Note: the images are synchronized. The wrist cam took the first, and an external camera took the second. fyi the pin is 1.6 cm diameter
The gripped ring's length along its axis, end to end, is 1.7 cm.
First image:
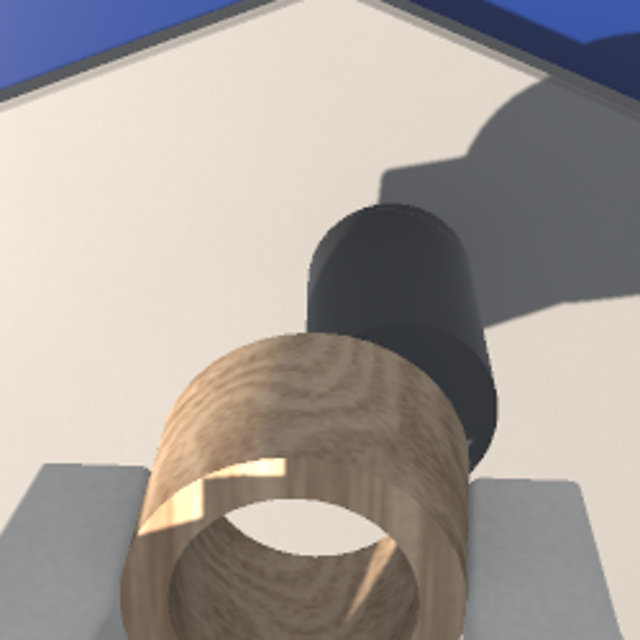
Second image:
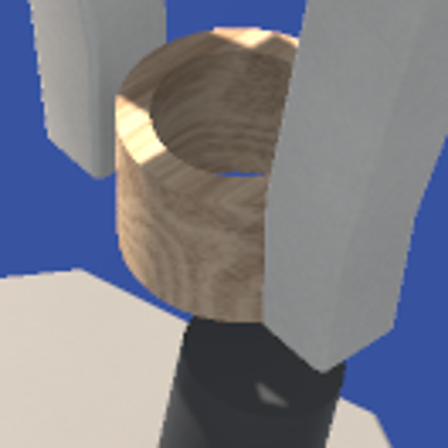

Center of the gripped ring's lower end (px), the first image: (315, 464)
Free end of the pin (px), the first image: (401, 414)
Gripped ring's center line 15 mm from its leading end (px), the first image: (296, 588)
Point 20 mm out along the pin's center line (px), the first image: (411, 530)
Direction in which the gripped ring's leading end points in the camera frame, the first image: [-0.06, -0.38, 0.92]
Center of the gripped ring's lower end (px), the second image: (239, 234)
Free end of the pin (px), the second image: (263, 355)
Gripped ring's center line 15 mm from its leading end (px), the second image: (240, 124)
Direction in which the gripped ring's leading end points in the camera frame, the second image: [0.10, 0.78, 0.61]
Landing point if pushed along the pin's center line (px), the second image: (221, 308)
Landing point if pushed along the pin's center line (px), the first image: (316, 407)
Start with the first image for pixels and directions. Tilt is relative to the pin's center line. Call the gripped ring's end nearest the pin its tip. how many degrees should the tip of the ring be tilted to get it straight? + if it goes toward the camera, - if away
-8°
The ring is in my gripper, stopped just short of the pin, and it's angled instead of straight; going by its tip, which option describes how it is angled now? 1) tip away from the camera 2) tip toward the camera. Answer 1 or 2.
2
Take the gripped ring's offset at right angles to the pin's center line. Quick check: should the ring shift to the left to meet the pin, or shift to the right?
It should shift to the right.
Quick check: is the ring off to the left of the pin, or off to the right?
It's off to the left.
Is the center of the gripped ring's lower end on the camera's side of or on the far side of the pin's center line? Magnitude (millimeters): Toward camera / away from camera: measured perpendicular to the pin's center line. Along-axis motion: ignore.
Camera's side, 1 mm
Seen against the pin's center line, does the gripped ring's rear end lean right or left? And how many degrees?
Left, 5°
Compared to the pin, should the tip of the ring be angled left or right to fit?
Left.
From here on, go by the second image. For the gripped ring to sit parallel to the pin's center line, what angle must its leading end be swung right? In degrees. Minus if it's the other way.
-9
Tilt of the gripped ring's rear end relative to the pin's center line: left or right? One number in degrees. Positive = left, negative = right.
9
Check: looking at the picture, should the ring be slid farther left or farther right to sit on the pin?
Farther right
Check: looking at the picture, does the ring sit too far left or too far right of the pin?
Too far left
